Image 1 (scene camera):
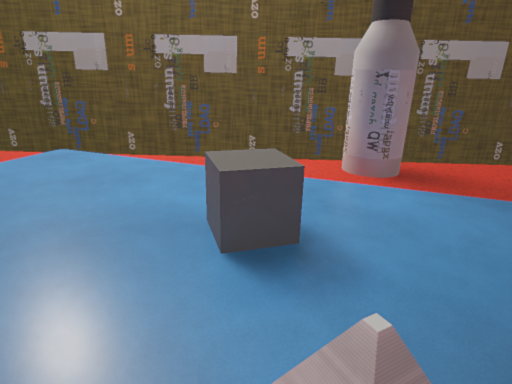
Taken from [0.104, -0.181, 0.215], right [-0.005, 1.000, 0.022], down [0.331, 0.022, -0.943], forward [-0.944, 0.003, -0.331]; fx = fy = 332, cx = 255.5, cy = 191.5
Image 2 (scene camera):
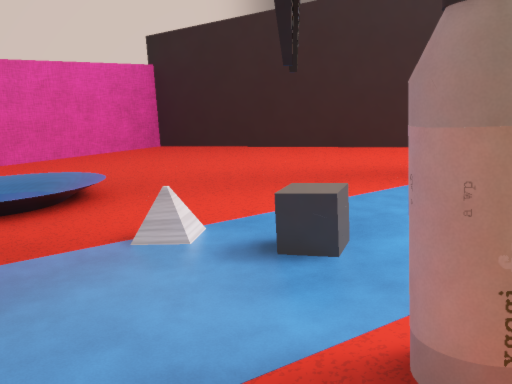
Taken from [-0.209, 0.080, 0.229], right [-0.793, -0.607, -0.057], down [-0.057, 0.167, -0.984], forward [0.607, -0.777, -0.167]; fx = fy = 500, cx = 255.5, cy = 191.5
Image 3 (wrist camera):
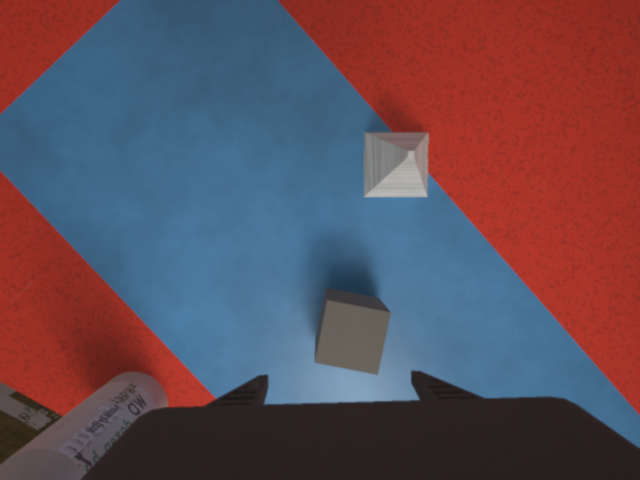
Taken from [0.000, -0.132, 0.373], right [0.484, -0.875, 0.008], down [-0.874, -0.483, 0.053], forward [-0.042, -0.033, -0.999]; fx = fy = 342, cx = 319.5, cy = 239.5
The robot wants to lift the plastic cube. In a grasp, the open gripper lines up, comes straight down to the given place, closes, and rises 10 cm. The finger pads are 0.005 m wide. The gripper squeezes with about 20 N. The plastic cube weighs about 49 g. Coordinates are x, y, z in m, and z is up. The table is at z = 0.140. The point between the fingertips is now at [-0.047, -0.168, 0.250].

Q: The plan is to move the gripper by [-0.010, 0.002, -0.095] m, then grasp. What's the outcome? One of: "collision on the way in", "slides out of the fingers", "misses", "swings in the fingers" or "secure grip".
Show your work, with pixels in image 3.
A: Open fingertips: [279, 323] and [360, 321]
Their height above the table: 0.014 m
Way in: a finger hits the plastic cube at [365, 329].
Answer: collision on the way in

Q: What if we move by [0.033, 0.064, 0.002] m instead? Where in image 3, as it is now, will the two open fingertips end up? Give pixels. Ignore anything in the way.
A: [153, 218] and [302, 214]

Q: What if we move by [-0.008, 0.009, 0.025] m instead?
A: [218, 428] and [394, 423]

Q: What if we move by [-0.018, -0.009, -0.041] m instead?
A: [279, 382] and [386, 379]

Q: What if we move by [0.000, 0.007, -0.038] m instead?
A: [265, 337] and [376, 334]

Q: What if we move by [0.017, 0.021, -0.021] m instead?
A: [251, 300] and [374, 297]

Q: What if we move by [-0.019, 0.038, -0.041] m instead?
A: [192, 339] and [300, 336]

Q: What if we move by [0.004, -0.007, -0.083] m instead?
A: [300, 317] and [387, 314]
